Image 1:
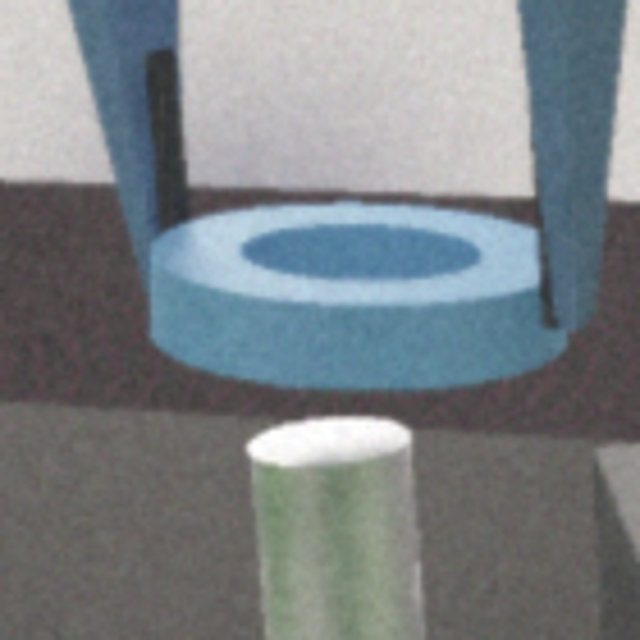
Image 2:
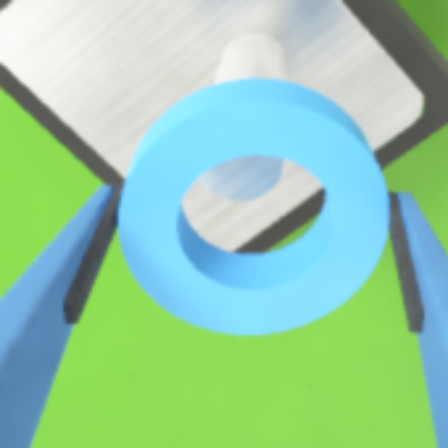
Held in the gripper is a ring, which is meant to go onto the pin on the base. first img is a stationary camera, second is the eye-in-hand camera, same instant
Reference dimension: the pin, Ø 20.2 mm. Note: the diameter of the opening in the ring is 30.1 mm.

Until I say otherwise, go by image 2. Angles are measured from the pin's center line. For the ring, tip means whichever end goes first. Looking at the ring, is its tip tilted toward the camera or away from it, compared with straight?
away
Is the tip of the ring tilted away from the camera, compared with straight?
Yes
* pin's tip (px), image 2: (238, 163)
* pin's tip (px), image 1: (329, 442)
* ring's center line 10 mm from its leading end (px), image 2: (255, 222)
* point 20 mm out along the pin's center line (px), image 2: (229, 219)
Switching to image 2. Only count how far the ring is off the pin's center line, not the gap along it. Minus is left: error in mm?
4.2 mm
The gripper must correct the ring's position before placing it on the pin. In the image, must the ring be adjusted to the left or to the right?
To the left
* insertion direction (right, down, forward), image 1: [0.07, 0.96, 0.28]
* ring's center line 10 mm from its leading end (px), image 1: (360, 256)
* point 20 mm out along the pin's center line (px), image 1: (317, 286)
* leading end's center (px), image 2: (254, 193)
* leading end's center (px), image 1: (359, 334)
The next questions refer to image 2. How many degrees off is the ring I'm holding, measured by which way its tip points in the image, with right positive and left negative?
-5°
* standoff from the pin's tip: 13.7 mm
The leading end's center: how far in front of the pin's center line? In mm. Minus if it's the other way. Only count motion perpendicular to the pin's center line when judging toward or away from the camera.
2.3
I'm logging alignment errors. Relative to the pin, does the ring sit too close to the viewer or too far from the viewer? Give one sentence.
It sits too close to the viewer.
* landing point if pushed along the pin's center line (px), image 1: (367, 440)
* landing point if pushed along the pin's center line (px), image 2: (258, 157)
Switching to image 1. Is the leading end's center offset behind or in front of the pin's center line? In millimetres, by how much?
0.9 mm in front
